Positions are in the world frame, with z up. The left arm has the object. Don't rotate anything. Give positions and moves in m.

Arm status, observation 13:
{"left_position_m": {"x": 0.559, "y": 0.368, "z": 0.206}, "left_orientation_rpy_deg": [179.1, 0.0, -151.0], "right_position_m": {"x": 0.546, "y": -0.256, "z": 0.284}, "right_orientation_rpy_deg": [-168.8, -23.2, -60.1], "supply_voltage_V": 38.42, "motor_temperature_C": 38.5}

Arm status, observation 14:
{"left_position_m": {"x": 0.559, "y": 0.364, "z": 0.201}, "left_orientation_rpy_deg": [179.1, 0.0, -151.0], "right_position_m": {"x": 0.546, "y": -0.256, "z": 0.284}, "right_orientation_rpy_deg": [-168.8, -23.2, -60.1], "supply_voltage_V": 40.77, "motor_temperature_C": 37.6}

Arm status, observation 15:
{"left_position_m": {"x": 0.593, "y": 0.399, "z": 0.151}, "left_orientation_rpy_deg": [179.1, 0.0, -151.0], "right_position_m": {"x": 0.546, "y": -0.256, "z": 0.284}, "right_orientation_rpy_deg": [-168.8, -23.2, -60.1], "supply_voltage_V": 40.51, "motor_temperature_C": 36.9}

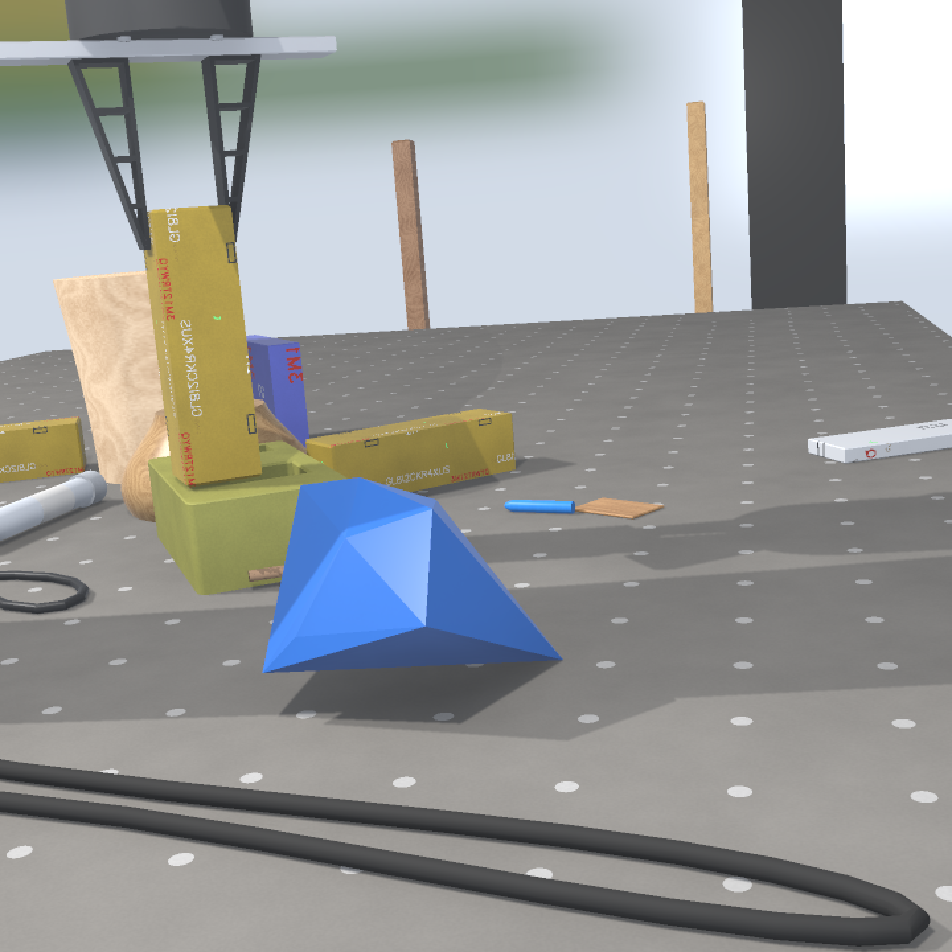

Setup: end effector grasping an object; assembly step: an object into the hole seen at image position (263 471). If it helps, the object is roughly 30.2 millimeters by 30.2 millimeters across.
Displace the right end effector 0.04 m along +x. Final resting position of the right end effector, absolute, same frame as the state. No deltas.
{"x": 0.586, "y": -0.256, "z": 0.284}
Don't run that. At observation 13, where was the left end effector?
{"x": 0.559, "y": 0.368, "z": 0.206}
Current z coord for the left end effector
0.151 m
